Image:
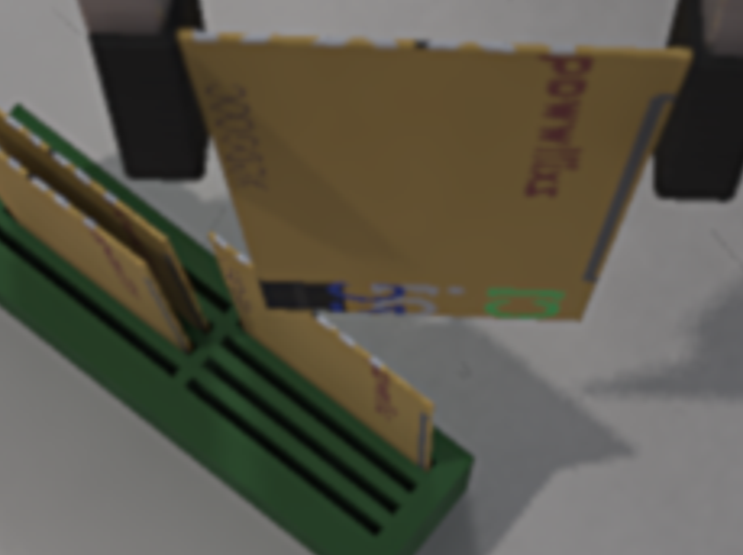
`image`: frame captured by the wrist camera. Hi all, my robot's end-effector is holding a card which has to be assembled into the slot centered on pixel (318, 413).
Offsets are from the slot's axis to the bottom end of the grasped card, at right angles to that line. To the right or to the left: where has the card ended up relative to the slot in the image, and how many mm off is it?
To the right, 23.1 mm
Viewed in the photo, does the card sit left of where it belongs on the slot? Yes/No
No
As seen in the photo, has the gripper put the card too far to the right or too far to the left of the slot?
It has put it too far to the right.
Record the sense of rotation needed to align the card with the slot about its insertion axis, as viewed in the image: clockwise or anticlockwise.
clockwise
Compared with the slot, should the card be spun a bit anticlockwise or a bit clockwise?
clockwise
